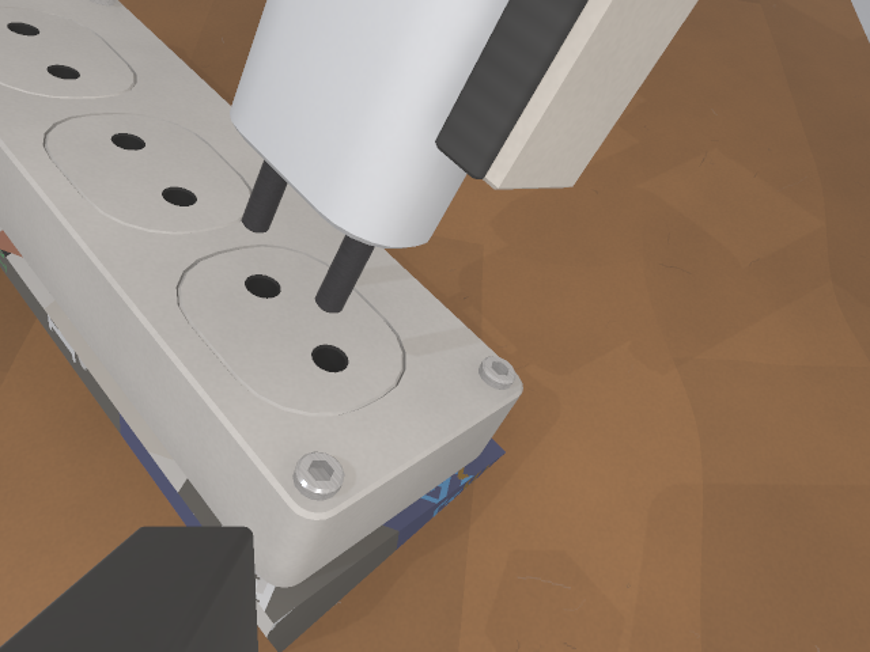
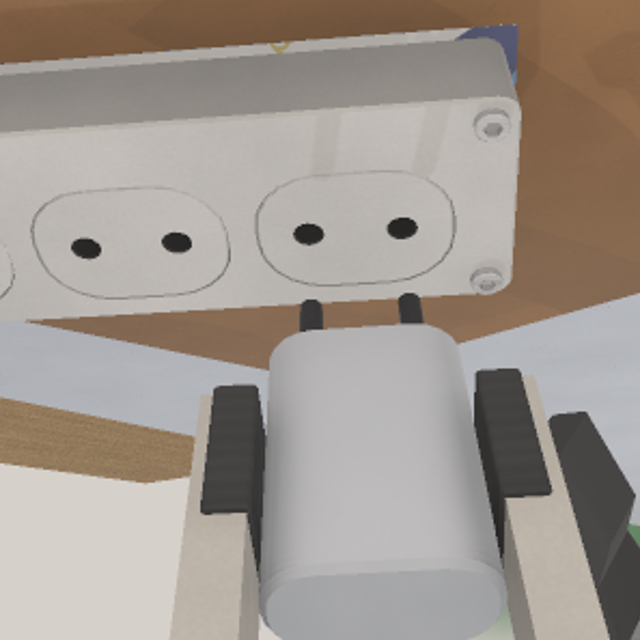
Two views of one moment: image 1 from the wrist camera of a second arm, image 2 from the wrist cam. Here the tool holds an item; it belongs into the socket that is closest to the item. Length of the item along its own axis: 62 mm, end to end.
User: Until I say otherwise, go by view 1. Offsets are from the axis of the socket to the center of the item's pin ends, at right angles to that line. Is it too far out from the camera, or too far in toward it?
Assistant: Too far in toward the camera, 3.9 mm.

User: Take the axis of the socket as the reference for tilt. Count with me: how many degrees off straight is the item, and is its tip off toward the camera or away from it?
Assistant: 5 degrees, toward the camera.

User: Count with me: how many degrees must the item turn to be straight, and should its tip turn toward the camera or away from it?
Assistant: 5 degrees, away from the camera.

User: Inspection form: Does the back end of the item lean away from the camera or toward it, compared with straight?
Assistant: The back end leans 5° away from the camera.

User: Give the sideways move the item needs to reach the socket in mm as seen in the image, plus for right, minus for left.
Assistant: +3.5 mm

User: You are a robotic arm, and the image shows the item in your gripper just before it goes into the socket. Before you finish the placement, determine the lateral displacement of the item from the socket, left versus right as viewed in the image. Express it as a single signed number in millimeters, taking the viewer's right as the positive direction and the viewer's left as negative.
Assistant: -3.5 mm

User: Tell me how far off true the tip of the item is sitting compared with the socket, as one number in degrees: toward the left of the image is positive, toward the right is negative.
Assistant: 6°

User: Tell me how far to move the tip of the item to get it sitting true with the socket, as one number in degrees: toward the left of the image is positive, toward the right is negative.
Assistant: -6°

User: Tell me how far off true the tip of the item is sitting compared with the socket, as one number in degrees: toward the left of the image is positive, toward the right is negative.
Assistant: 6°
